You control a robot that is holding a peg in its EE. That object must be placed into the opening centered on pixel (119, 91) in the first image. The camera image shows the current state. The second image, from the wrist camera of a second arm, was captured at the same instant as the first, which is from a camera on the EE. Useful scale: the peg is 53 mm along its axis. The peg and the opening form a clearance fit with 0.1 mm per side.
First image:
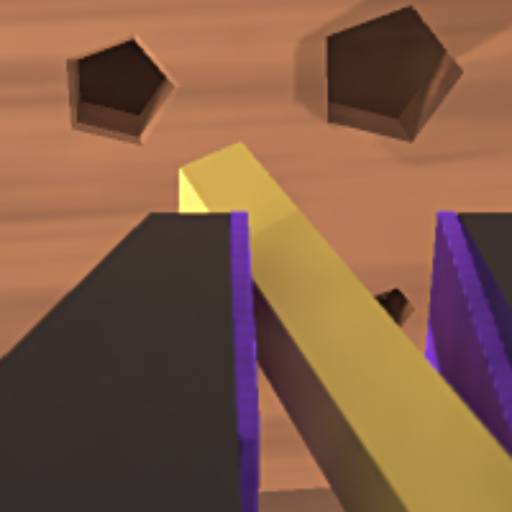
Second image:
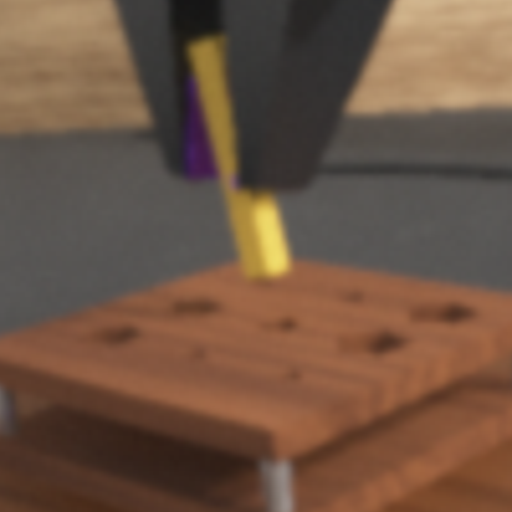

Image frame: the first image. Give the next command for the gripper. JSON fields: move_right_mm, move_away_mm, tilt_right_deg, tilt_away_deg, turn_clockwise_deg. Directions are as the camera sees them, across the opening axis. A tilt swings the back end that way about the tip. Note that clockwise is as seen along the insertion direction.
{"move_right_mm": -9.5, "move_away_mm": -7.7, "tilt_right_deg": -13, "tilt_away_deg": 0, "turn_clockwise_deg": -2}
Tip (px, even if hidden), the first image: (222, 191)
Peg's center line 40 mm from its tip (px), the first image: (405, 444)
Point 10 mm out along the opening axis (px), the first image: (117, 128)
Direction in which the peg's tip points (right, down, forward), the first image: [-0.28, -0.21, 0.94]
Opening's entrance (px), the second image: (277, 324)
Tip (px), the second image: (267, 275)
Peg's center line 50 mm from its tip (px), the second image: (214, 54)
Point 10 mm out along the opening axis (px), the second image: (274, 281)
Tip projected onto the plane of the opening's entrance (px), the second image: (269, 310)
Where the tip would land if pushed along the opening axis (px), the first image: (216, 156)
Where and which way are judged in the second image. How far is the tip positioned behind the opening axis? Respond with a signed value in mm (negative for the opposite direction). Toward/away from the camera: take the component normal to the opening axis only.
12
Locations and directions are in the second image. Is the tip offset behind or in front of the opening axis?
Behind
